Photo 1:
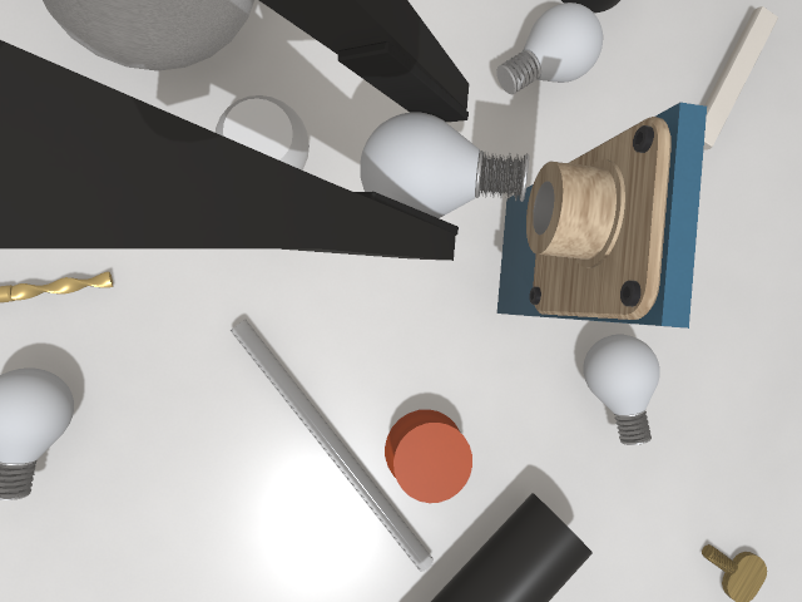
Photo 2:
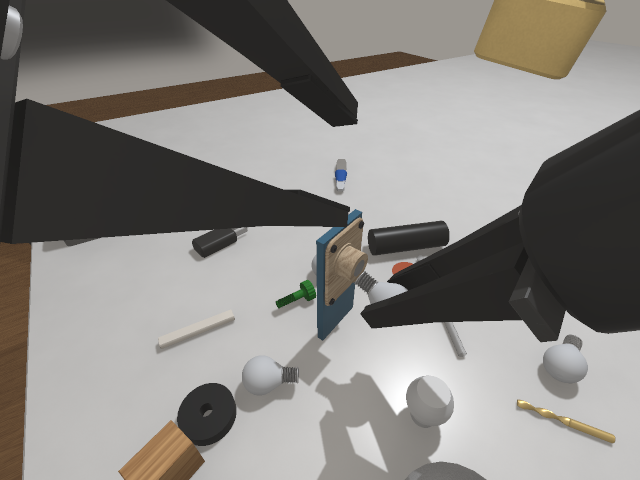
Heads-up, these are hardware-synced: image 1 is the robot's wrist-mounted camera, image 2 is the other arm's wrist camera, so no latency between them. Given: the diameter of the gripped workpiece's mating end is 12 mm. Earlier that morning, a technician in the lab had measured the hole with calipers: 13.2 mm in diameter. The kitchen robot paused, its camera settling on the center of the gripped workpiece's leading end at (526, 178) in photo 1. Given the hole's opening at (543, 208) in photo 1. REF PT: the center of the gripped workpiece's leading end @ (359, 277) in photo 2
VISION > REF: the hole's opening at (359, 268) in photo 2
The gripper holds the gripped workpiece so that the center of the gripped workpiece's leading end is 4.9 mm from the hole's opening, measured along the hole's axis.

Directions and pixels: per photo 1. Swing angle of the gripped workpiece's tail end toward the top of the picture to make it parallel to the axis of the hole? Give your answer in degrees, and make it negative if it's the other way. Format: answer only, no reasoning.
3
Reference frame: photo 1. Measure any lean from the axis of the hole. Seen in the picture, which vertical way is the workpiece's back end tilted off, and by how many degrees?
Down, 3°
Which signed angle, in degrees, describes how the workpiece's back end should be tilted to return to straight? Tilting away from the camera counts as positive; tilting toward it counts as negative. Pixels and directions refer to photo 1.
-16°
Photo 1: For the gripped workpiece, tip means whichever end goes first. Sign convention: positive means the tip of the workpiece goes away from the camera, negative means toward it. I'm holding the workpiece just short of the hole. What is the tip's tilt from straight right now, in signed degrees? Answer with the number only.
-16
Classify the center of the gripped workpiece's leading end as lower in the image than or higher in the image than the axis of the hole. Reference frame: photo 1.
higher
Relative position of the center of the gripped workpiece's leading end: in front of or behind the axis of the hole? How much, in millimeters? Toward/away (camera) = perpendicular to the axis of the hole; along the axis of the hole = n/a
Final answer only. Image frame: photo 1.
behind, 1.8 mm
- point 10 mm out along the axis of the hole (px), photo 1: (504, 203)
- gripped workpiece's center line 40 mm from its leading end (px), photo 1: (367, 166)
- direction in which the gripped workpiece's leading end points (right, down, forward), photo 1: [0.98, 0.11, -0.14]
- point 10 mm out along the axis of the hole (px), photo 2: (371, 274)
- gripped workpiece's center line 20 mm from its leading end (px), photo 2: (382, 296)
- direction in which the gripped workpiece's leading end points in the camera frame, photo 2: [-0.74, -0.61, 0.29]
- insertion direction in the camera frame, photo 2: [-0.78, -0.40, 0.48]
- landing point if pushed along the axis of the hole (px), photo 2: (353, 274)
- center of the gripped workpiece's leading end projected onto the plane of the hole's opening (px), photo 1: (545, 180)
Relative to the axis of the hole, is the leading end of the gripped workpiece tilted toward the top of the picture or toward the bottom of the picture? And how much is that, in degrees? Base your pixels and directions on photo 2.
up, 12°
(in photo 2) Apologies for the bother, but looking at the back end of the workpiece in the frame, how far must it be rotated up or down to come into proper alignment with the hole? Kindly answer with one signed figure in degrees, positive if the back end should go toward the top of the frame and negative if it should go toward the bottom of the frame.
+12°
